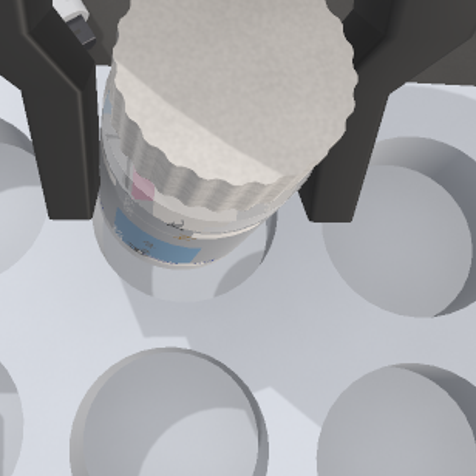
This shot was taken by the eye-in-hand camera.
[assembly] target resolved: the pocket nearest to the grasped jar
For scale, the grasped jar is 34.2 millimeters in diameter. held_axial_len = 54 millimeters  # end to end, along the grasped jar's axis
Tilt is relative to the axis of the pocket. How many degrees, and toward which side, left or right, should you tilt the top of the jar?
9 degrees, left
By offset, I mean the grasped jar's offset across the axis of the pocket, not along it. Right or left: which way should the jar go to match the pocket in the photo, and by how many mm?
Right, 1.6 mm
